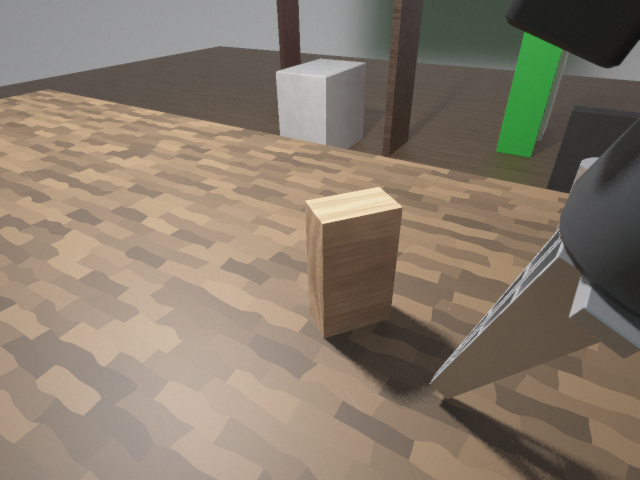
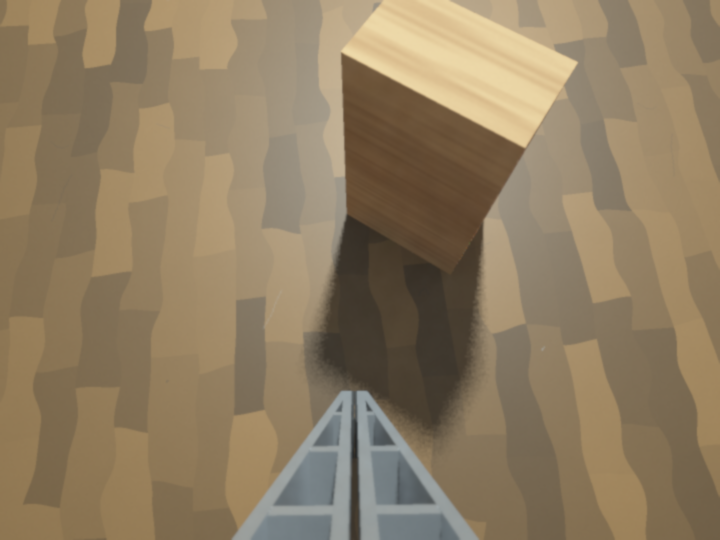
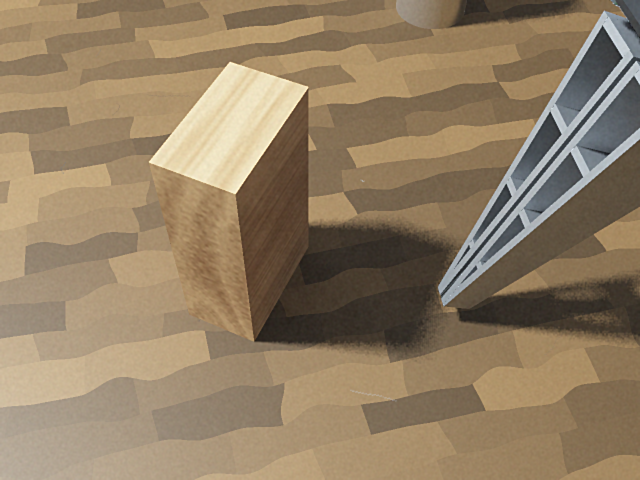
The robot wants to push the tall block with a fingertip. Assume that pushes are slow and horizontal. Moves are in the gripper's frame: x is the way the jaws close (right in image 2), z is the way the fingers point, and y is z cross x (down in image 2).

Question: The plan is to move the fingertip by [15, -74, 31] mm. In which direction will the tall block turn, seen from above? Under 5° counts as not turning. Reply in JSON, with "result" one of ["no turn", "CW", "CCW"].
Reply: {"result": "CW"}

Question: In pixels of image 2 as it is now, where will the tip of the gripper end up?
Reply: [392, 191]

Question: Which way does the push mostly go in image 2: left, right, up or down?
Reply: up

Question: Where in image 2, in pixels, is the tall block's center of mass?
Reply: [431, 157]

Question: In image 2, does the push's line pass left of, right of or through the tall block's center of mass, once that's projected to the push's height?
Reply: Left of it
